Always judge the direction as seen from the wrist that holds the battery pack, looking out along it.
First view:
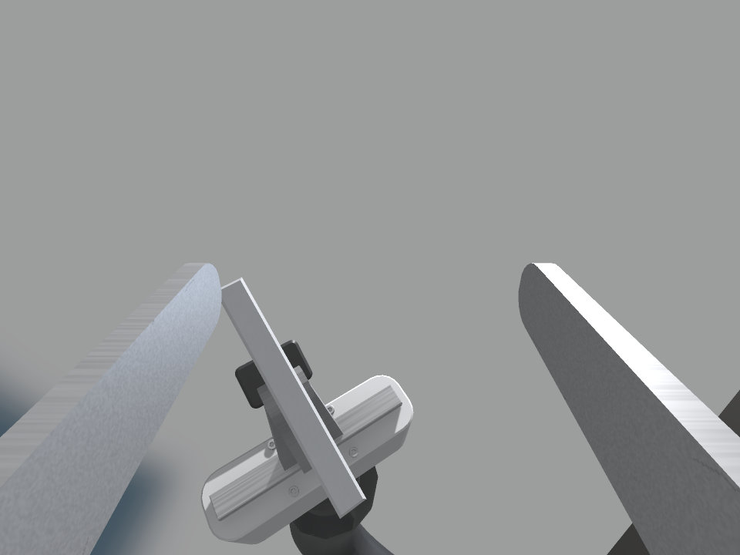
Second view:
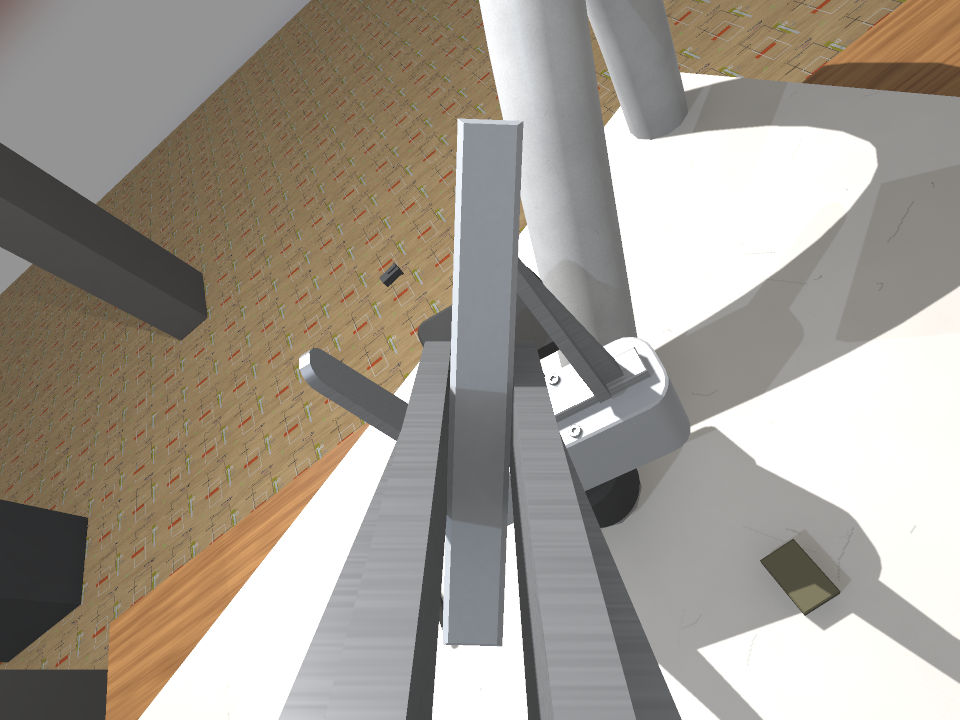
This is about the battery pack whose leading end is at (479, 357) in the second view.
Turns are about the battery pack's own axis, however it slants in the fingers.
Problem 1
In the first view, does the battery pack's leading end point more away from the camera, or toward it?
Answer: Toward
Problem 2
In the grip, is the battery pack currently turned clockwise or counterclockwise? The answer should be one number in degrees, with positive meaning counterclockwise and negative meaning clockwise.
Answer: -2
